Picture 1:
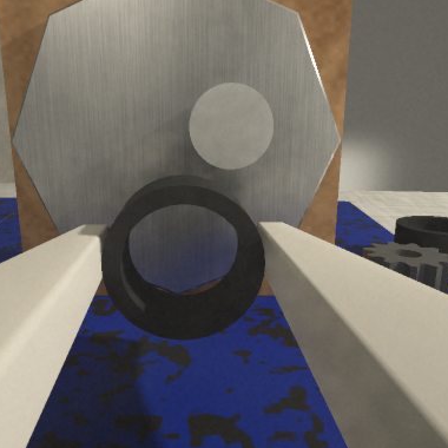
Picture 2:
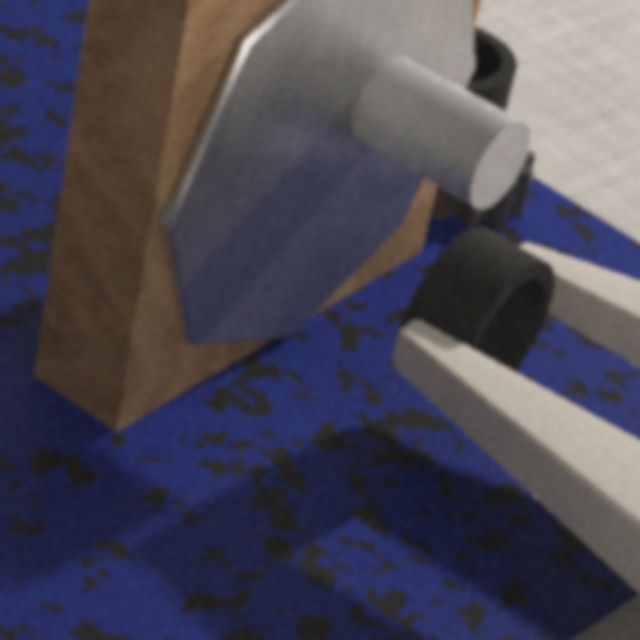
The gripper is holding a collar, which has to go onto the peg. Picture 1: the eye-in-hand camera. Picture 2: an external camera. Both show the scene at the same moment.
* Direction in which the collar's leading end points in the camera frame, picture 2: [-0.77, -0.44, 0.45]
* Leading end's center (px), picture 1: (183, 244)
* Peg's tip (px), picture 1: (231, 127)
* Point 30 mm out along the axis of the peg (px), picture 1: (241, 129)
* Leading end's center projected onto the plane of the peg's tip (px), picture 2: (439, 298)
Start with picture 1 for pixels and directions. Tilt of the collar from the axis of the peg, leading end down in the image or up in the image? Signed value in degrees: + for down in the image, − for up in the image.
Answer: -1
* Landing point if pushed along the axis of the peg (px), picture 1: (183, 243)
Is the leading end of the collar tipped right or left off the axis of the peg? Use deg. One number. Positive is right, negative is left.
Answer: -3
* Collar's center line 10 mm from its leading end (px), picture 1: (183, 257)
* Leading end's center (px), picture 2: (443, 301)
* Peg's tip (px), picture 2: (500, 165)
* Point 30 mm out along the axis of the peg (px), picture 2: (618, 232)
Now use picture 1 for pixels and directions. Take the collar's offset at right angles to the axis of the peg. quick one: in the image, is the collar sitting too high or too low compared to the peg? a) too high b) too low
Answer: b
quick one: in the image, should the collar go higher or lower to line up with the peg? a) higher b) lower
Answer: a
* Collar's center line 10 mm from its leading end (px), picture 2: (482, 323)
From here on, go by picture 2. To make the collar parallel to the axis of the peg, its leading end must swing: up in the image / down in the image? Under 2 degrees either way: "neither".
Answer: neither
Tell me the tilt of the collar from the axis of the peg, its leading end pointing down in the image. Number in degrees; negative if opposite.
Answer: 1
